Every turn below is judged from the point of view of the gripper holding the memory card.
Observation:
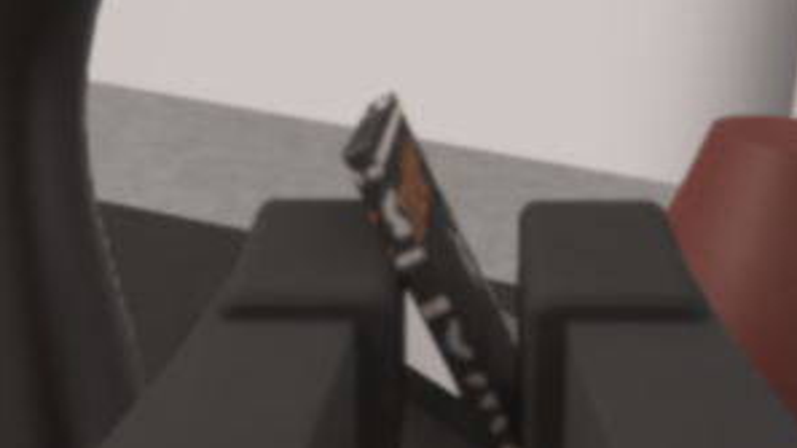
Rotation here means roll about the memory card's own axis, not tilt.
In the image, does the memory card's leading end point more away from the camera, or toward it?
away
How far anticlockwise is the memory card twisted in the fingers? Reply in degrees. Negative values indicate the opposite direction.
26
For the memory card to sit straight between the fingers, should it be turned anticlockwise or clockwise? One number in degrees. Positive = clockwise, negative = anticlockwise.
26
